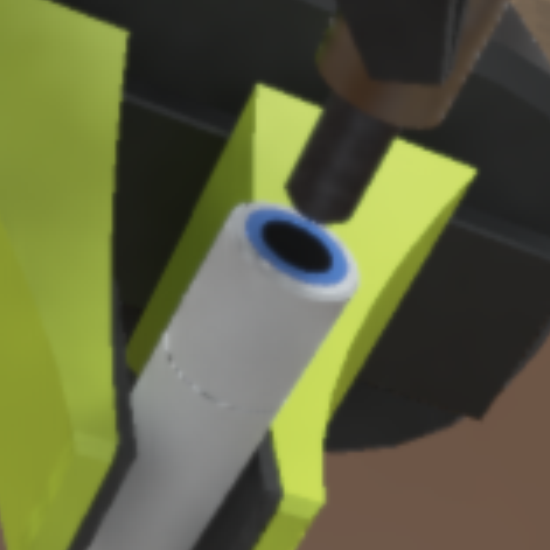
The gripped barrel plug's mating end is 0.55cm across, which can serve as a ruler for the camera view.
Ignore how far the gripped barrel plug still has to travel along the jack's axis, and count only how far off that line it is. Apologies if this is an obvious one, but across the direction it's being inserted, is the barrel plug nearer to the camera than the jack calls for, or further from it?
nearer
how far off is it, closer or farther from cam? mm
closer, 1.7 mm
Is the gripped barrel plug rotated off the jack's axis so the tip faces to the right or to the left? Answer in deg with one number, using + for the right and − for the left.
2.3
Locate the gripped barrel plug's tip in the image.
(314, 208)
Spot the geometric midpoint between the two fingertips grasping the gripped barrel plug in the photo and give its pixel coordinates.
(436, 41)
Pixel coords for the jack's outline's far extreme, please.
(307, 229)
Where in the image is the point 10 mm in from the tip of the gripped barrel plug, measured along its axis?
(374, 95)
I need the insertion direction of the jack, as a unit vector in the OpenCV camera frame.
[-0.45, 0.67, 0.59]
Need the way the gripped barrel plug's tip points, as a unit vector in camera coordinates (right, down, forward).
[-0.40, 0.68, 0.62]
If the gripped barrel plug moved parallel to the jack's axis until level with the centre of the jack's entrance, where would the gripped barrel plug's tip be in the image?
(287, 254)
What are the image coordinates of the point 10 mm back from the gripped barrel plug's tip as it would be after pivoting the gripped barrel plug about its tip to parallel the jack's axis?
(380, 97)
